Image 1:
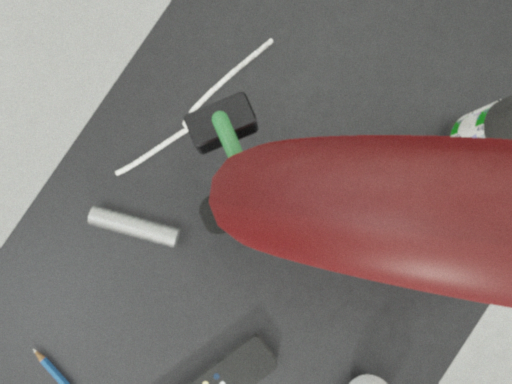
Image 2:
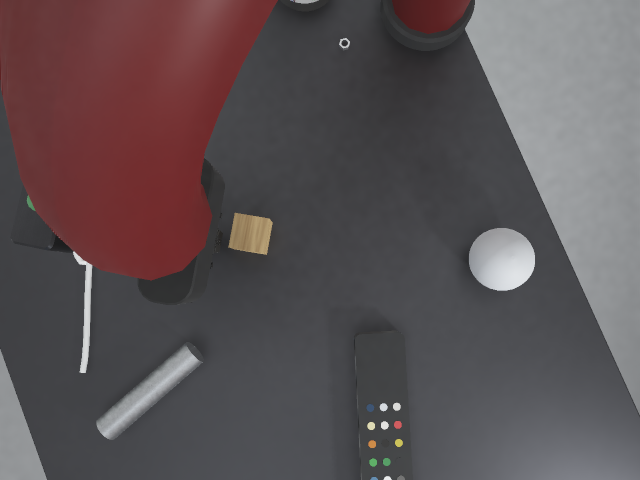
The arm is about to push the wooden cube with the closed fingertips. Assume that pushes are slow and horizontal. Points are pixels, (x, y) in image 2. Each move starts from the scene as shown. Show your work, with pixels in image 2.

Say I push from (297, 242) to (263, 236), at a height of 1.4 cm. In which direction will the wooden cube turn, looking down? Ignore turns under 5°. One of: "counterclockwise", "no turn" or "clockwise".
Center of mass: (251, 234)
The line of the push goes through the center of mass.
That leaves almost no lever to turn it.
Answer: no turn

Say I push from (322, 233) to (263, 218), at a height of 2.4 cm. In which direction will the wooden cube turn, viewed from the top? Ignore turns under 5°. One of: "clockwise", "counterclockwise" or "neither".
Center of mass: (251, 234)
Looking along the push, its line passes 1.6 cm right of the center of mass.
Pushing on the right turns it counterclockwise.
Answer: counterclockwise
